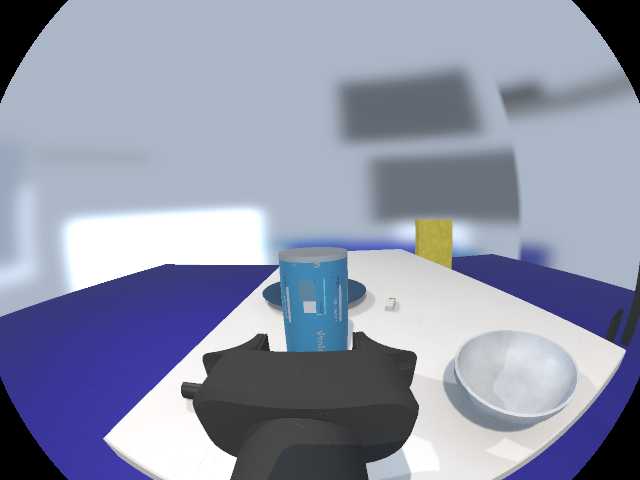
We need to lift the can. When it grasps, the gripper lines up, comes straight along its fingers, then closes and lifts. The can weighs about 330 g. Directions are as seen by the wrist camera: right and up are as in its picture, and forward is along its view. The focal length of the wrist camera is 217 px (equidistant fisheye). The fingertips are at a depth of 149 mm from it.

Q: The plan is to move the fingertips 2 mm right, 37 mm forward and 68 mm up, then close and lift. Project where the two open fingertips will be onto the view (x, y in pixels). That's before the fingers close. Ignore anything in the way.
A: (277, 251) and (350, 248)

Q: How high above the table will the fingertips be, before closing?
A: 126 mm

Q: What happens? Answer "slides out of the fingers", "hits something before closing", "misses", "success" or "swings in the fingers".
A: slides out of the fingers
